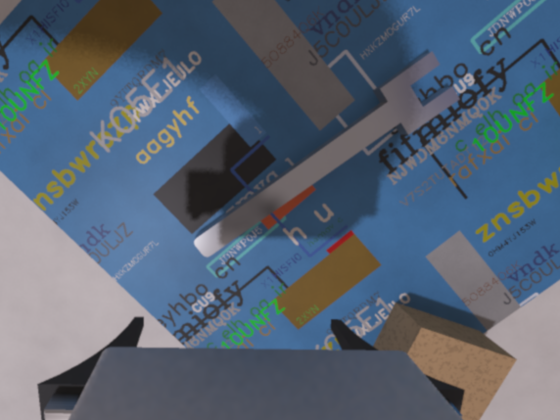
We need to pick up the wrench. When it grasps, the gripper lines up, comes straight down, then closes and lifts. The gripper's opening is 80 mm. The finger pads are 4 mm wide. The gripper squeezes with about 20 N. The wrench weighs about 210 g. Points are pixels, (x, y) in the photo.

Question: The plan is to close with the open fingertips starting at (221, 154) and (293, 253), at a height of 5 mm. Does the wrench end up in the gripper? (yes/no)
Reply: yes
